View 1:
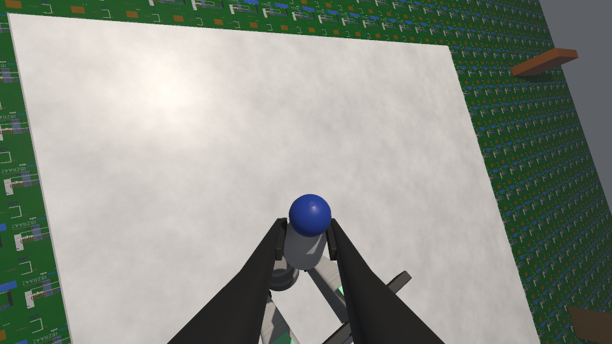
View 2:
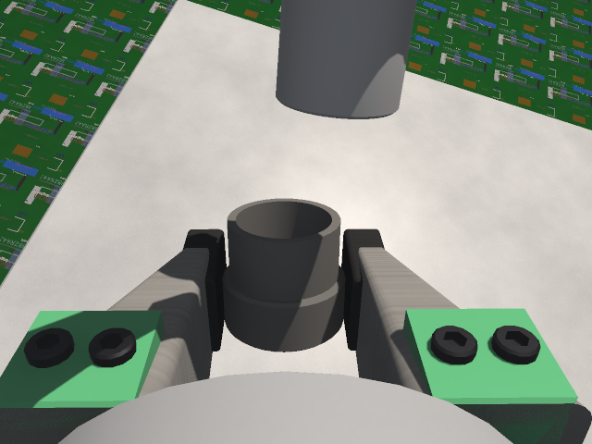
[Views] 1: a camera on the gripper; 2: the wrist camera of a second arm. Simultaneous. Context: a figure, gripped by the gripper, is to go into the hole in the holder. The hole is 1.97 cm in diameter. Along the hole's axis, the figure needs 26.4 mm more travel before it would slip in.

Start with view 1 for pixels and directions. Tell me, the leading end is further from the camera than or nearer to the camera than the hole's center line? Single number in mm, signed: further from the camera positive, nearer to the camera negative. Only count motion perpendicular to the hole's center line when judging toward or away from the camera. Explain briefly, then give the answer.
View 1: leading end at [303, 251], hole at [276, 257]
View 2: leading end at [336, 103], hole at [283, 218]
Let g be the gap along the axis, d the offset away from view 1's camera, and s the offset to the right in view 1
s ≈ 14.8 mm
In view 1 it looks -0.7 mm out along the axis: 0.38 g + 0.92 d - 0.1 s = -0.7
In view 2 it looks 18.2 mm out along the axis: 0.92 g + 0.34 d - 0.18 s = 18.2
Solving: g = 26.4 mm, d = -10.1 mm
Answer: -10.1
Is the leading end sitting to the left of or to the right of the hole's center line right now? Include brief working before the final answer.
Leading end at [303, 251], hole at [276, 257]
Gap along the axis ≈ 26.4 mm
Pushed straight in, it lands at [303, 269]
Its miss has a component of 25.1 px to the right
Scale that way ≈ 1.7 px/mm
Offset = 25.1 / 1.7 = 14.8 mm
Answer: right
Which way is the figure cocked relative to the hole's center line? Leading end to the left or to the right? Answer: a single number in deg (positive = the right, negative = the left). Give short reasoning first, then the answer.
Leading end at [303, 251]
30 mm back along its center line: [308, 222]
If it were straight, that would be at [302, 223]
The difference has a component of 6.3 px to the right
At about 2.34 px/mm, that's 6.3 / 2.34 = 2.7 mm
Its back end leans asin(2.7 / 30) = 5° that way, so its leading end points to the left
Answer: -5
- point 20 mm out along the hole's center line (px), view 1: [273, 242]
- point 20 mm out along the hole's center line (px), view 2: [283, 121]
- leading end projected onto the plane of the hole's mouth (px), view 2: [331, 252]
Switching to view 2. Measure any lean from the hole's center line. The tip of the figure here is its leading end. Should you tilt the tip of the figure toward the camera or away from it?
toward
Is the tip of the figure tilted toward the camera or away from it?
away
